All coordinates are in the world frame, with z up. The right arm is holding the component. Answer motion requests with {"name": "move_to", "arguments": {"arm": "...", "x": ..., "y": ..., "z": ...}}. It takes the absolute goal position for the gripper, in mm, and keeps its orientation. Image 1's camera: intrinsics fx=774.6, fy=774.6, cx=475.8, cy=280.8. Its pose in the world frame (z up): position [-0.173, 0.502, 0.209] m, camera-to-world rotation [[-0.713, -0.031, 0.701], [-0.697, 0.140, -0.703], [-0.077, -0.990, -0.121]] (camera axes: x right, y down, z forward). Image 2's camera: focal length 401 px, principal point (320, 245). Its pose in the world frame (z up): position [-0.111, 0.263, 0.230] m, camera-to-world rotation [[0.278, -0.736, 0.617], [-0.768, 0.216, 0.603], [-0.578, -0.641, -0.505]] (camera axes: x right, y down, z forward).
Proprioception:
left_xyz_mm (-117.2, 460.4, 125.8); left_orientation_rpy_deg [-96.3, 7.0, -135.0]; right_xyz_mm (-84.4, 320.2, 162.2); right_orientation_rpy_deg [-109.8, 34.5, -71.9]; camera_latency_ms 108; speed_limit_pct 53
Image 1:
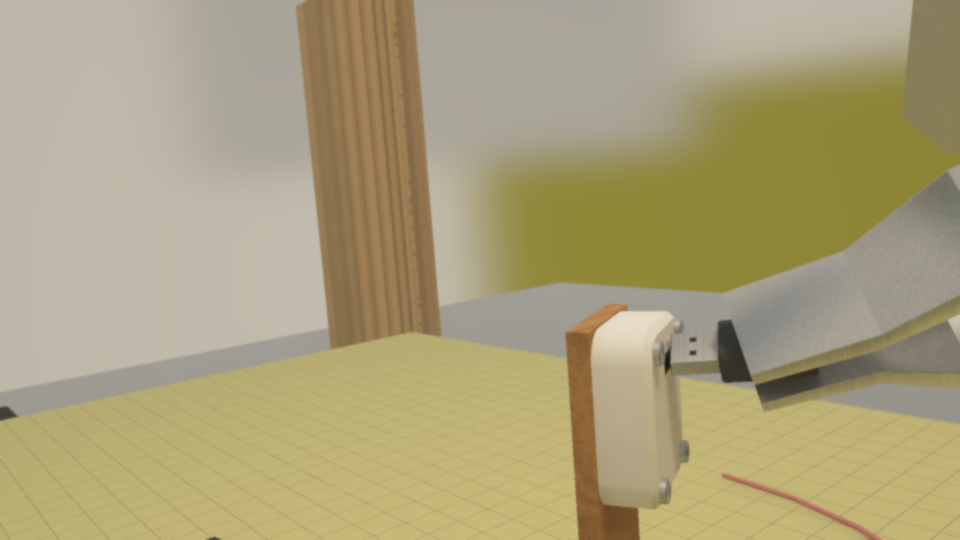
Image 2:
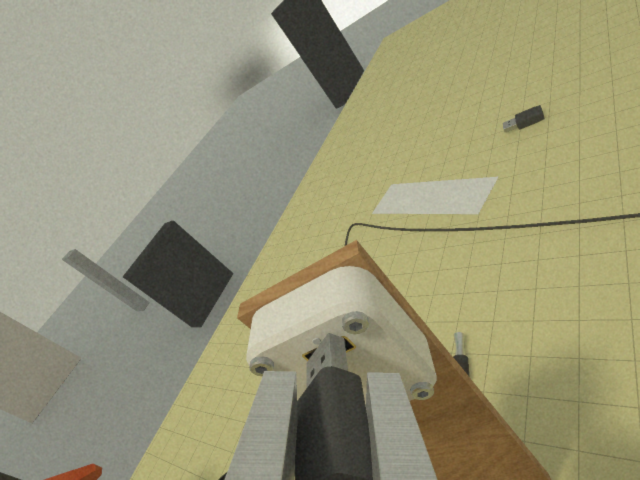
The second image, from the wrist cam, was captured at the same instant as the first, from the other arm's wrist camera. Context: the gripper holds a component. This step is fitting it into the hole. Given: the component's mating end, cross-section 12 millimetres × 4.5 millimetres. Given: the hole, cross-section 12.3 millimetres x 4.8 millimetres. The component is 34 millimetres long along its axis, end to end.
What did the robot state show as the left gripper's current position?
(-117.2, 460.4, 125.8)

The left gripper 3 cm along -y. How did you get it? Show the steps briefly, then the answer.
Now at (-117.2, 460.4, 125.8)
Move by (0.0, -30.0, 0.0)
x: -117.2 + 0.0 = -117.2
y: 460.4 - 30.0 = 430.4
z: 125.8 + 0.0 = 125.8
Final answer: {"name": "move_to", "arguments": {"arm": "left", "x": -117.2, "y": 430.4, "z": 125.8}}
